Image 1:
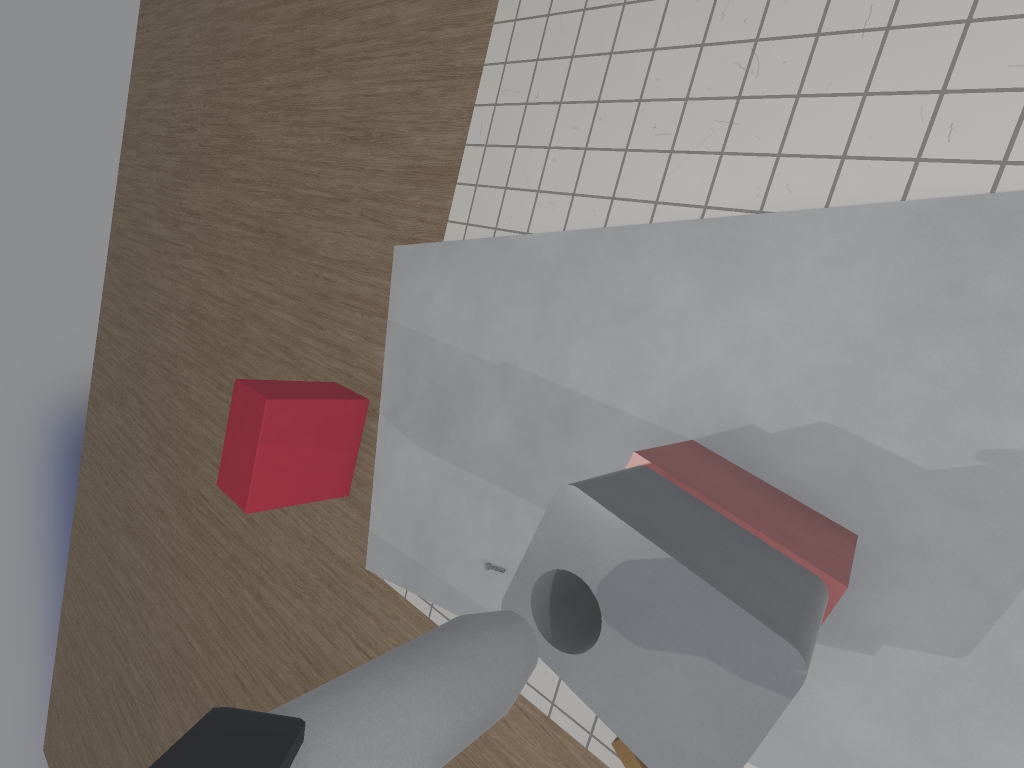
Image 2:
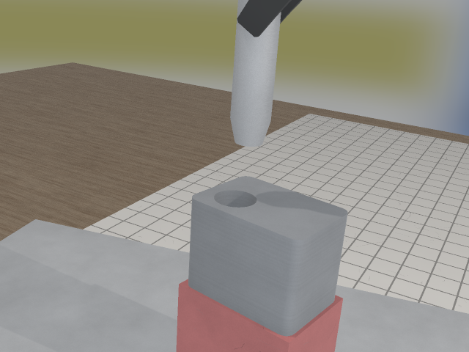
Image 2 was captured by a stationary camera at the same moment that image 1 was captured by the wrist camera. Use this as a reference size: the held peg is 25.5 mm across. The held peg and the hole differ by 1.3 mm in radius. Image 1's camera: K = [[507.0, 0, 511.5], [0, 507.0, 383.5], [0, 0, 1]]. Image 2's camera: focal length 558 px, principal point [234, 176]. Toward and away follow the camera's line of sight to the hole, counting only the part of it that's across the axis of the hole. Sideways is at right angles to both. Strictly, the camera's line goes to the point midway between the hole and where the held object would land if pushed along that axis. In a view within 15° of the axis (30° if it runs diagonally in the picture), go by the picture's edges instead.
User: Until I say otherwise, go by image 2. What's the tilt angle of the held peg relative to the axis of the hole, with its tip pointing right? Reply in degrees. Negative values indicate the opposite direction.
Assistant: 0
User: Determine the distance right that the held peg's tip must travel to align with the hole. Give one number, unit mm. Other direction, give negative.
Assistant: -5.7
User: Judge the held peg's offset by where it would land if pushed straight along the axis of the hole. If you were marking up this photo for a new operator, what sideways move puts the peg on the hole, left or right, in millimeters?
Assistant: Left, 5.7 mm
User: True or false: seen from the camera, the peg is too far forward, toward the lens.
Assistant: False
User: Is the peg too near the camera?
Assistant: No
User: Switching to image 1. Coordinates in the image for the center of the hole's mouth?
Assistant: [564, 611]
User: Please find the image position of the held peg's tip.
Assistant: [512, 643]
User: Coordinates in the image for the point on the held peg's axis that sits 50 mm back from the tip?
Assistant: [363, 740]
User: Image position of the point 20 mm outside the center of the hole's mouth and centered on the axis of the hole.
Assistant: [532, 632]
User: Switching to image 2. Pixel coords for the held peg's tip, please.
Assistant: [248, 142]
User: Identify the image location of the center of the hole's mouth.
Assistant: [235, 198]
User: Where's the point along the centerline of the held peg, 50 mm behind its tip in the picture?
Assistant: [255, 63]
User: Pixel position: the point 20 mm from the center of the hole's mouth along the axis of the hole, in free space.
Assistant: [237, 169]
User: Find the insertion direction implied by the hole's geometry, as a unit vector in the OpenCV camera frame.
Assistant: [-0.07, 0.93, 0.35]
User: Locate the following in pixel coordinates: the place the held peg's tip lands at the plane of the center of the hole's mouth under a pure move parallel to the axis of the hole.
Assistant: [244, 196]
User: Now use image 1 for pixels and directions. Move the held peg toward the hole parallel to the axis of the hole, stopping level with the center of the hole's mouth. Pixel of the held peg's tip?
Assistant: [577, 600]
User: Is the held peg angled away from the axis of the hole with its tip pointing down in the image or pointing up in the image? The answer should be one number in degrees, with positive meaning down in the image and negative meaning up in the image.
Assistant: 0
